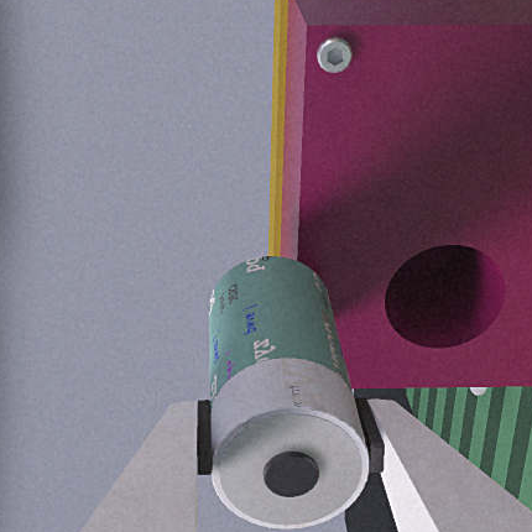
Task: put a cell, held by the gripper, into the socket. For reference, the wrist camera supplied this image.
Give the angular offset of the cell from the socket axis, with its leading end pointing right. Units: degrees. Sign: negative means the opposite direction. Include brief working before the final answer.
Leading end at (269, 308)
50 mm back along its center line: (290, 471)
If it were straight, that would be at (290, 471)
The difference has a component of 0.0 px right
At about 6.07 px/mm, that's 0.0 / 6.07 = 0.0 mm
Its tail end leans asin(0.0 / 50) = 0° that way
Final answer: 0

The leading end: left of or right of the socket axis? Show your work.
Leading end at (269, 308), socket at (445, 298)
Gap along the axis ≈ 4.1 mm
Pushed straight in, it lands at (268, 297)
Its miss has a component of 169.2 px left
Scale that way ≈ 4.57 px/mm
Offset = 169.2 / 4.57 = 37.0 mm
Final answer: left

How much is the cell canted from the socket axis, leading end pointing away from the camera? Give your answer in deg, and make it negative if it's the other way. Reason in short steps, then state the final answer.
If it were straight, the cell would be seen about 32° from end-on
It's seen about 32° from end-on
Its tail end leans 32 - 32 = 0°
Final answer: 0

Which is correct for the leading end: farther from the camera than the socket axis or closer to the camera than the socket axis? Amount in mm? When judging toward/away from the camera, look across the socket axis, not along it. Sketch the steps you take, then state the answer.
Leading end at (269, 308), socket at (445, 298)
Gap along the axis ≈ 4.1 mm
Pushed straight in, it lands at (268, 297)
Its miss has a component of 49.1 px closer to the camera
Scale that way ≈ 3.85 px/mm
Offset = 49.1 / 3.85 = 12.8 mm
Final answer: closer, 12.8 mm

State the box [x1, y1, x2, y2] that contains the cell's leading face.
[209, 255, 329, 357]

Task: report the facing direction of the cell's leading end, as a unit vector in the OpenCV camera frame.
[-0.02, -0.43, 0.90]
